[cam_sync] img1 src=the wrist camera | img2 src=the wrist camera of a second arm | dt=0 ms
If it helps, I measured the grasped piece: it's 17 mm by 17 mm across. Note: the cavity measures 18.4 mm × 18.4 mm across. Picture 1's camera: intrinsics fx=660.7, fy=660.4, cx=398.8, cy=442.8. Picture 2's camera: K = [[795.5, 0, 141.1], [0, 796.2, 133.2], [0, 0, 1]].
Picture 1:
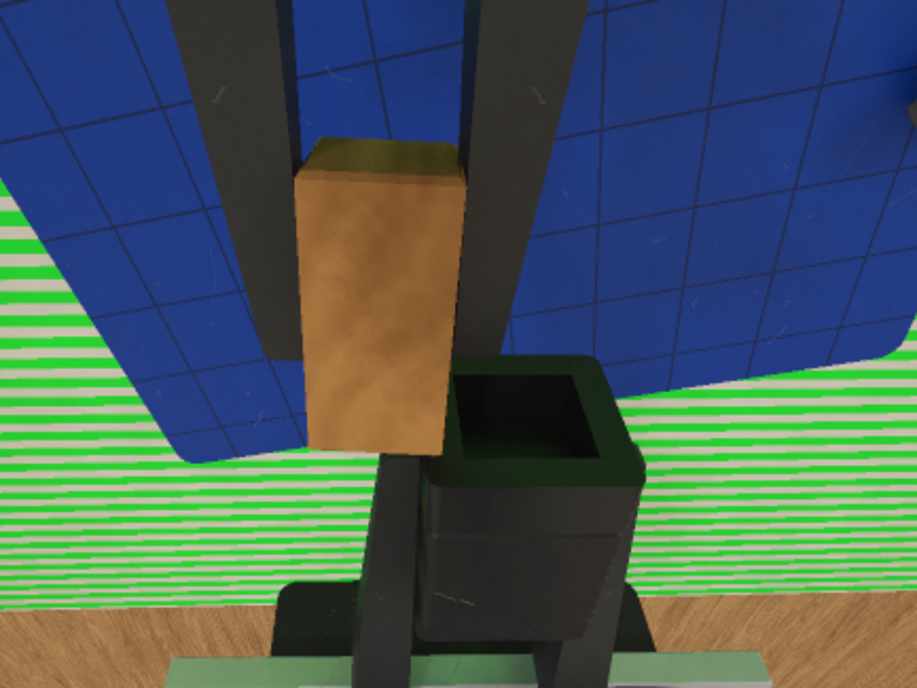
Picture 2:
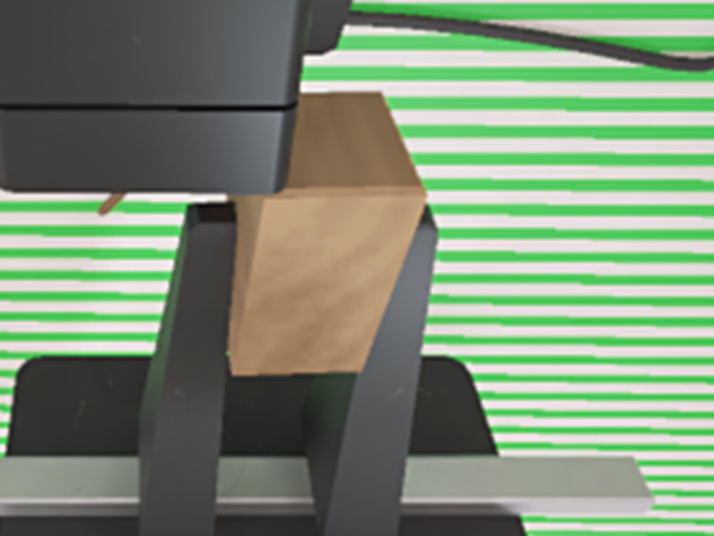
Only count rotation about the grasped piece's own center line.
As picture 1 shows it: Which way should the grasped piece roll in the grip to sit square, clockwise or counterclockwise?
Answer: counterclockwise
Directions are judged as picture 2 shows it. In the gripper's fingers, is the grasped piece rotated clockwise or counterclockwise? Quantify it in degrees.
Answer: counterclockwise, 3 deg
